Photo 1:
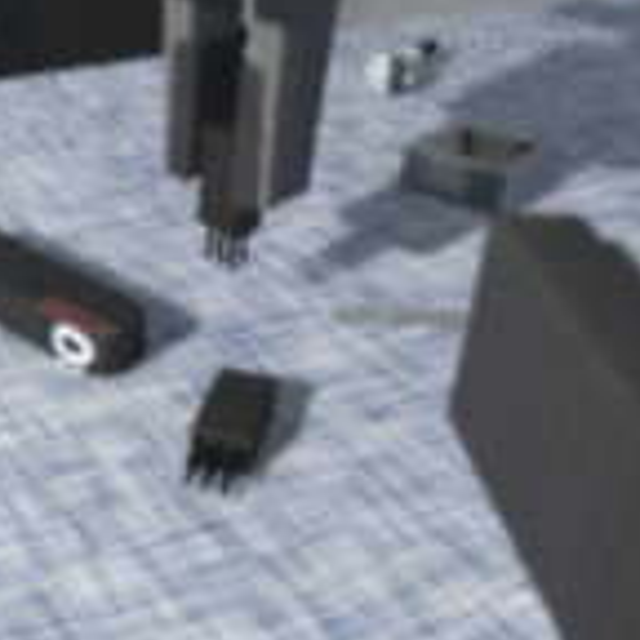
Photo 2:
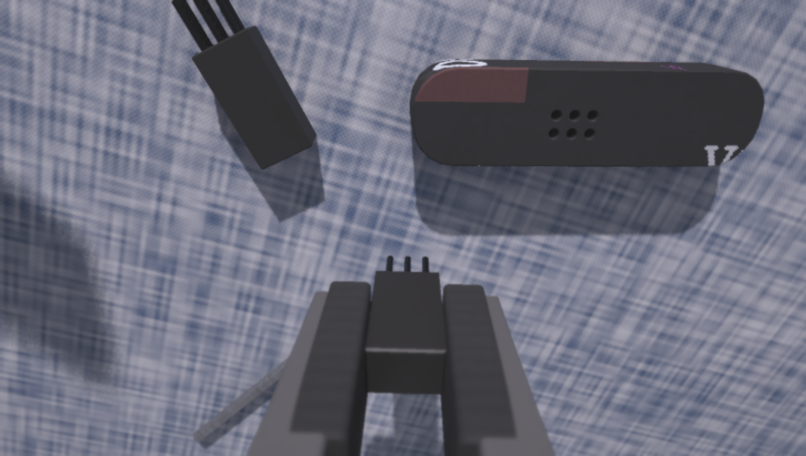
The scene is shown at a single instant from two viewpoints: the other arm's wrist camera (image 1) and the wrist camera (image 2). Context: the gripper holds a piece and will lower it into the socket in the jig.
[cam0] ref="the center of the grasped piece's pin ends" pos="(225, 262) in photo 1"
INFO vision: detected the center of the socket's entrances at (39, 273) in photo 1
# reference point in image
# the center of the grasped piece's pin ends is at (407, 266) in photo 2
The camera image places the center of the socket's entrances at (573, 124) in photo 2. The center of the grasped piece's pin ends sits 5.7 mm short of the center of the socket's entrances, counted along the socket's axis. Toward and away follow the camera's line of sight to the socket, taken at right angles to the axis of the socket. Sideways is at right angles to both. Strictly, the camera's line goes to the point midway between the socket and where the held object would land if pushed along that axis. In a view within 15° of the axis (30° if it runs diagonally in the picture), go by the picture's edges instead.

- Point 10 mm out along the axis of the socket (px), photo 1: (39, 234)
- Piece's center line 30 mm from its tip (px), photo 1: (235, 141)
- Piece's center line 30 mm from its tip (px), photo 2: (405, 360)
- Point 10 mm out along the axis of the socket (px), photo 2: (592, 139)
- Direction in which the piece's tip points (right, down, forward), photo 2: [0.01, -0.41, 0.91]
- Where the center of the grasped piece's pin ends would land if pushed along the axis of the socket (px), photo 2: (406, 253)
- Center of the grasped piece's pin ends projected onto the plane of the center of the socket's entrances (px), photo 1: (224, 285)
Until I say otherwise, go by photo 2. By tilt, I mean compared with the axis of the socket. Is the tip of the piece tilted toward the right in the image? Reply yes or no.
yes
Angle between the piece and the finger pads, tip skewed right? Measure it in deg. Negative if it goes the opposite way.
0
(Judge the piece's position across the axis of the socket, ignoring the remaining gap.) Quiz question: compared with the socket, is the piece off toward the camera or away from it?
Away from it
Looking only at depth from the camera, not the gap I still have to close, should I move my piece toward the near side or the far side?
Toward the near side.
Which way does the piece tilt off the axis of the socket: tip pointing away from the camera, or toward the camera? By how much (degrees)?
Away, 3°
